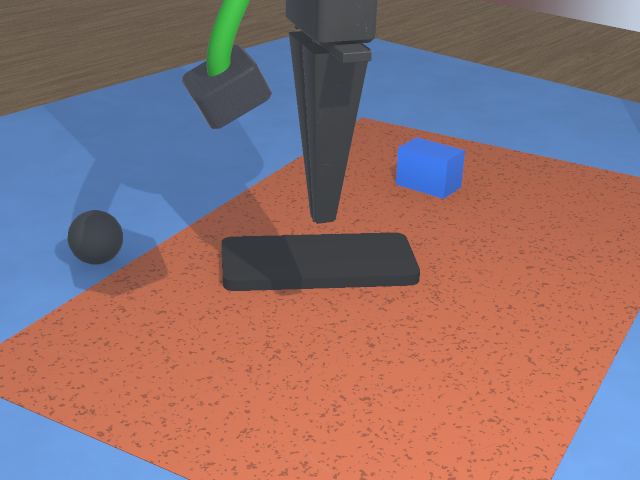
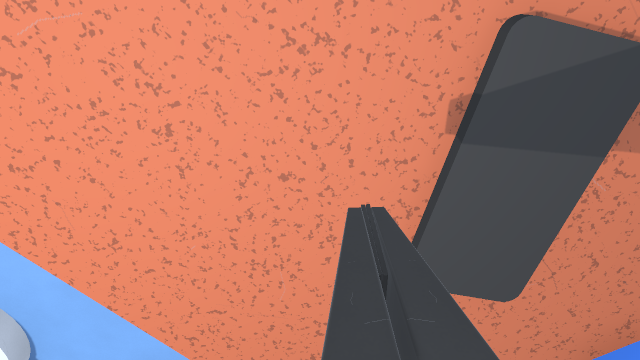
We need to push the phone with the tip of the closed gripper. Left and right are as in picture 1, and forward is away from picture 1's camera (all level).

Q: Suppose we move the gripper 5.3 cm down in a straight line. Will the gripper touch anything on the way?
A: No.
